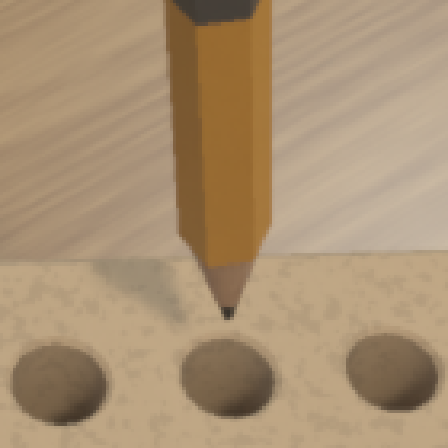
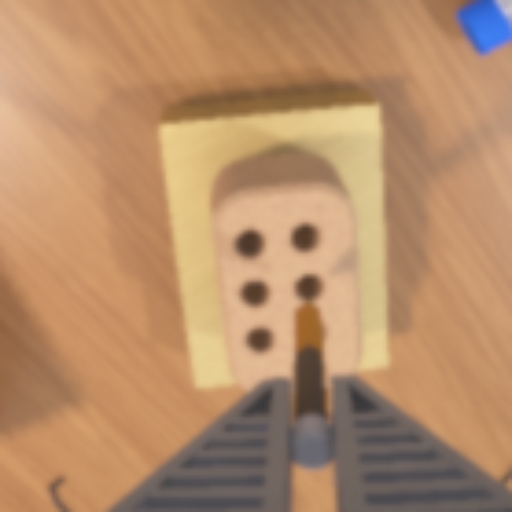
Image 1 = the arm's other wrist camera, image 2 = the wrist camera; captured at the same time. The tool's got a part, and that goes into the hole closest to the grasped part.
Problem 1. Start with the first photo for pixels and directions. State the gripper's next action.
Swing the part's rear end 8° to the right and 8° further from the camera, pivoting on its leading end. Move the part 1 mm to the right and 2 mm further from the camera. Then slide it straight in.
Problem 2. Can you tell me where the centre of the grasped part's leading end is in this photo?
[227, 316]
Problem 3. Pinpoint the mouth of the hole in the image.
[228, 374]
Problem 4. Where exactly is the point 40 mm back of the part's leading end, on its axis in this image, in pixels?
[219, 47]
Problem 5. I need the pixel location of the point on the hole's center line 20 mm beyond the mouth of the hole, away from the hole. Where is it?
[263, 241]
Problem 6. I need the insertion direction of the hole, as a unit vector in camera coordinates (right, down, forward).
[-0.13, 0.67, 0.73]
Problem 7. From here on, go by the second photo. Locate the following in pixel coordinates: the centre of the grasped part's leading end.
[307, 299]
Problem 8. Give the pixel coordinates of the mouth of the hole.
[309, 288]
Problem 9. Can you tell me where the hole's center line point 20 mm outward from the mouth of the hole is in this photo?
[317, 320]
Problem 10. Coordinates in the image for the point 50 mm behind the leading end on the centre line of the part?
[309, 364]
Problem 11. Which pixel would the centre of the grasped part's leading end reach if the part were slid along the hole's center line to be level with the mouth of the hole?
[303, 282]
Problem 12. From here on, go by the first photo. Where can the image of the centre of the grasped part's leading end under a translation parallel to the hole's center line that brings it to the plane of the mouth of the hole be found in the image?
[209, 390]
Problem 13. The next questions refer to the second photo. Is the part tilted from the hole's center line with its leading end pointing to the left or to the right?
Right
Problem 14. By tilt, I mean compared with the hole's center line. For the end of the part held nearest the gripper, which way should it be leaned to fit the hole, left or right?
right
